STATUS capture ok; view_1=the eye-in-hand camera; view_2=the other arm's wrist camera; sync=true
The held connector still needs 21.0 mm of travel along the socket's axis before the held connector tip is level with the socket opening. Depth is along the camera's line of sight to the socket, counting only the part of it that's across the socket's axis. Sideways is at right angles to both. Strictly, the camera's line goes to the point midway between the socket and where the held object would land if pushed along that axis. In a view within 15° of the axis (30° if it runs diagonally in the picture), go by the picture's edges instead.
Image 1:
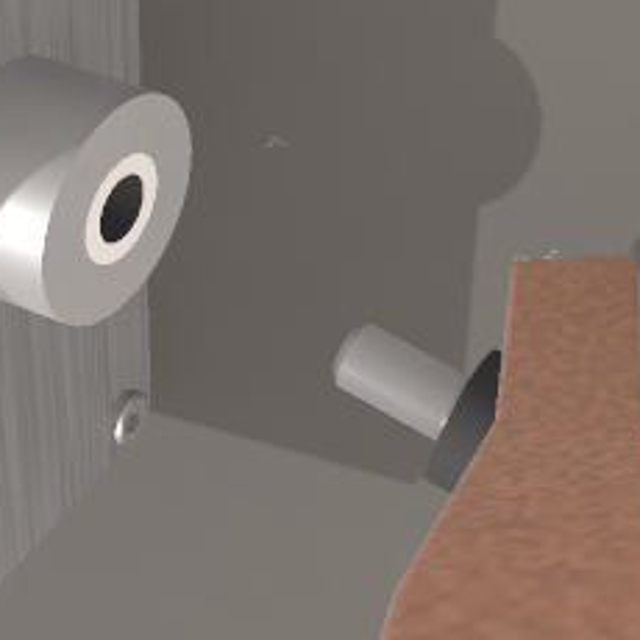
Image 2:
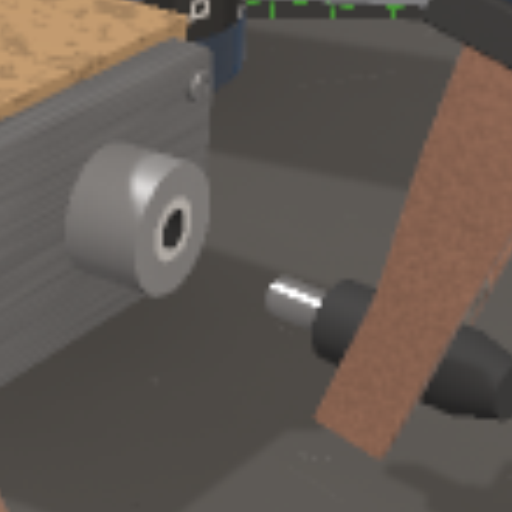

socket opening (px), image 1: (122, 208)
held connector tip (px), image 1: (346, 349)
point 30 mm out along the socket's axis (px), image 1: (448, 320)
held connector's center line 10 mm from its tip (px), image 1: (451, 408)
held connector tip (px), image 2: (275, 293)
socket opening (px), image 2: (173, 229)
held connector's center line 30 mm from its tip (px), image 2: (457, 369)
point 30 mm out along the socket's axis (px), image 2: (360, 290)
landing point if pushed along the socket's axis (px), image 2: (145, 250)
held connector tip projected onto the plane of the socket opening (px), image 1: (129, 272)

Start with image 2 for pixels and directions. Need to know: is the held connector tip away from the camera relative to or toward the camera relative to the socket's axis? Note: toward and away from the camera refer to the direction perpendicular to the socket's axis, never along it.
toward

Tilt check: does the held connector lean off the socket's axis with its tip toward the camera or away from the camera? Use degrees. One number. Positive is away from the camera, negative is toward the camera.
9.9

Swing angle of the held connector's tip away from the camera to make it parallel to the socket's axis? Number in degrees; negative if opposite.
-9.9

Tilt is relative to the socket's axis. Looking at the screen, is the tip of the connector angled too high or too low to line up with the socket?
Too high

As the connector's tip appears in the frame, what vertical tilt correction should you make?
Tip tilted down
